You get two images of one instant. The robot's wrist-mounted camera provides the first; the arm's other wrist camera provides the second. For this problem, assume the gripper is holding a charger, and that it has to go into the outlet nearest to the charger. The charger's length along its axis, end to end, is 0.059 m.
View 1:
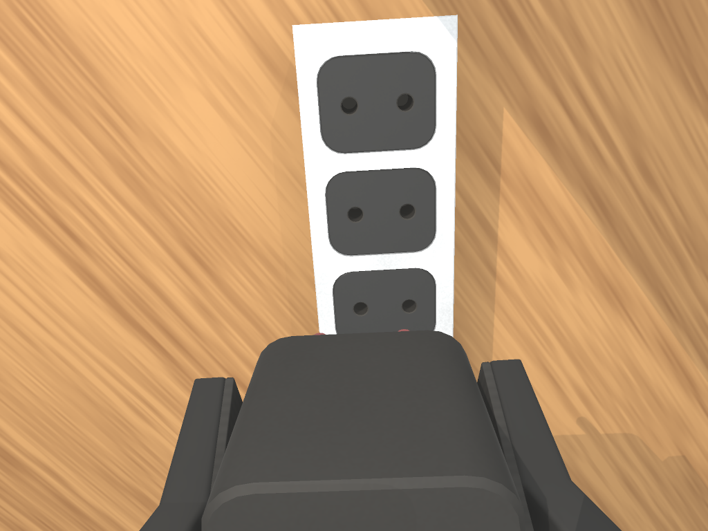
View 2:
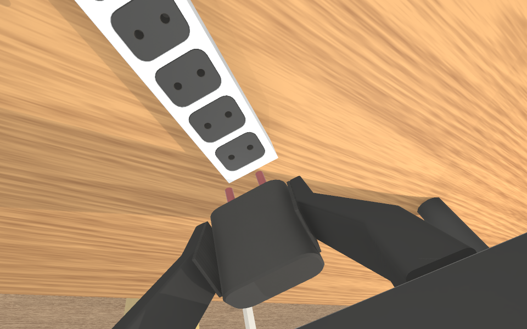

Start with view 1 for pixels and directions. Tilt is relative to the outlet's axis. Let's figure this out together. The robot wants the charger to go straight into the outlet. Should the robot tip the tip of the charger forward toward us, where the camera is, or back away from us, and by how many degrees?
Forward toward us, 2 degrees.
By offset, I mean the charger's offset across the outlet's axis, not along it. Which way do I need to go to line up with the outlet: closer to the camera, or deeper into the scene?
Closer to the camera.
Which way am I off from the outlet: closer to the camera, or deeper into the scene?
Deeper into the scene.
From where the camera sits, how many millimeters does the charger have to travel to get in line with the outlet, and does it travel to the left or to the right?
10.0 mm, to the right
